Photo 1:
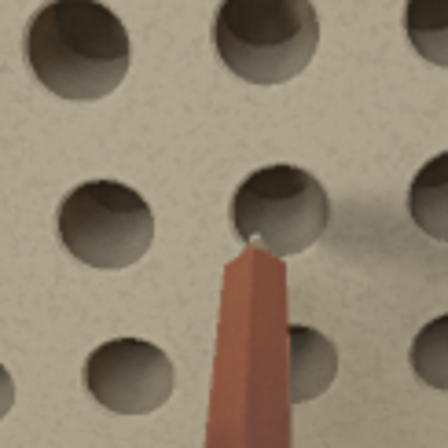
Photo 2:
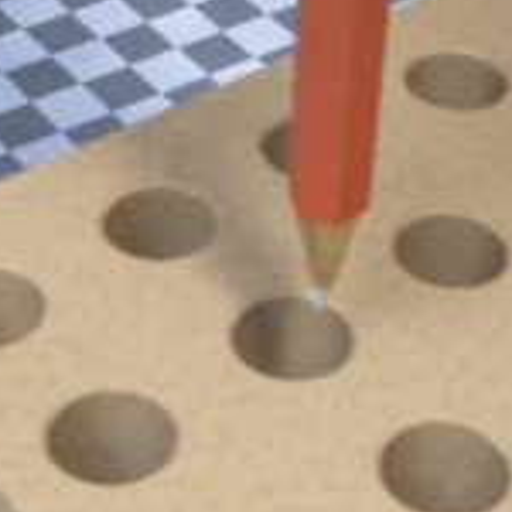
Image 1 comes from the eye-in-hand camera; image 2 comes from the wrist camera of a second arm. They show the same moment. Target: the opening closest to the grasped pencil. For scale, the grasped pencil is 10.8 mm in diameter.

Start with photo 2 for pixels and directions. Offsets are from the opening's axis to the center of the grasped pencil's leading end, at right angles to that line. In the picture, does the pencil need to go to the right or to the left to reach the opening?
It needs to go to the left.
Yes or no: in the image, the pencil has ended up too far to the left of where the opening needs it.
No
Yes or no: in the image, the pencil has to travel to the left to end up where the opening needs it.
Yes
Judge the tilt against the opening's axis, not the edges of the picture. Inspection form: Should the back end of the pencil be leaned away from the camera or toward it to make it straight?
The back end should be leaned 2° away from the camera.
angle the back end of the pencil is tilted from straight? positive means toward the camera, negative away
+2°
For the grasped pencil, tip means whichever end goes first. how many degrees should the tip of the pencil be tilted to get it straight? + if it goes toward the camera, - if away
+2°
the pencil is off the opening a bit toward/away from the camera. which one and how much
toward, 3 mm
